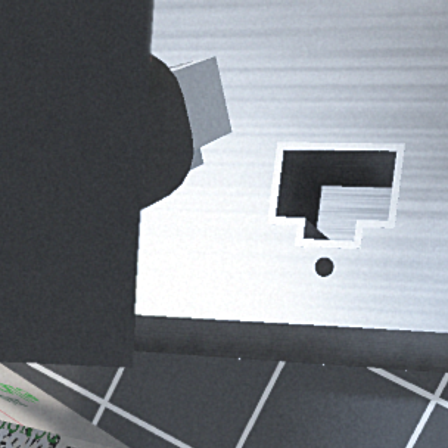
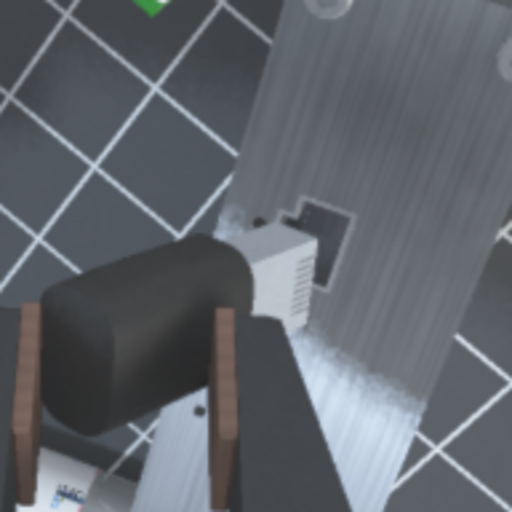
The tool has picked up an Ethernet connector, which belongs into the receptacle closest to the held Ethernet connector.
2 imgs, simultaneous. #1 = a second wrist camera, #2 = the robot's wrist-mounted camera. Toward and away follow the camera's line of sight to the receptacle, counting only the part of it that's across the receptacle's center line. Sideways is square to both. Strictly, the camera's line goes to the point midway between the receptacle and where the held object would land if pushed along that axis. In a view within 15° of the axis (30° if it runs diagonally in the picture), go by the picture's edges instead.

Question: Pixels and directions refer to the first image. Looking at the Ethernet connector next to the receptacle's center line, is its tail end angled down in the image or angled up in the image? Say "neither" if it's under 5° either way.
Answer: Down
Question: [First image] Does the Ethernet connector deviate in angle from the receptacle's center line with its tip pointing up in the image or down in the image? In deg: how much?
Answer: Up, 25.3°
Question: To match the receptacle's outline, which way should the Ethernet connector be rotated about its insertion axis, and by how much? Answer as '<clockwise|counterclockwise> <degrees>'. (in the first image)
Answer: clockwise 11.7
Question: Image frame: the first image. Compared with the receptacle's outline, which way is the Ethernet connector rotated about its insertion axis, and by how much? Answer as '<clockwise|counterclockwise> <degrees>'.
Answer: counterclockwise 11.7
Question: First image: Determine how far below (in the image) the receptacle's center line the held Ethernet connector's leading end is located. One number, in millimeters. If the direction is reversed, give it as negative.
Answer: -1.2
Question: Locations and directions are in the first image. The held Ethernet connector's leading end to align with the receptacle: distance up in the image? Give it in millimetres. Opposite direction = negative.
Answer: -1.2
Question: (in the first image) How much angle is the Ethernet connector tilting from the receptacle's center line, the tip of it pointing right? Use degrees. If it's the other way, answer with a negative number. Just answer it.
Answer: 2.7
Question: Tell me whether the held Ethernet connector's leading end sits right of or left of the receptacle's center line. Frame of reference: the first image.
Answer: Left
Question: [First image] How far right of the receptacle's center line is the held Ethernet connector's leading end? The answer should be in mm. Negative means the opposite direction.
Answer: -8.6
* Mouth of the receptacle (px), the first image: (335, 184)
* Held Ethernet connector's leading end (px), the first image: (166, 107)
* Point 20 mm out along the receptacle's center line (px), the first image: (276, 127)
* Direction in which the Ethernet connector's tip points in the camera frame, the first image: [0.39, -0.40, 0.83]
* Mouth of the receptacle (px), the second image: (315, 244)
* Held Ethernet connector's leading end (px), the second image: (292, 272)
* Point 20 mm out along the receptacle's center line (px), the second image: (283, 307)
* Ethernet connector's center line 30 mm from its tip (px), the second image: (127, 339)
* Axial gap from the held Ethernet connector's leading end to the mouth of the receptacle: 25.7 mm
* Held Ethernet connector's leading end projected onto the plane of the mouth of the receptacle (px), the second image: (333, 193)
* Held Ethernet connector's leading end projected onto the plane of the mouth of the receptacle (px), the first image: (255, 182)
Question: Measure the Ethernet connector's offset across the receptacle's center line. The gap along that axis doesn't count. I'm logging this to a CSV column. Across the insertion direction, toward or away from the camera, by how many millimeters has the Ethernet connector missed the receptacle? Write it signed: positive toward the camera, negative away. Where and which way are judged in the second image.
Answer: 8.6
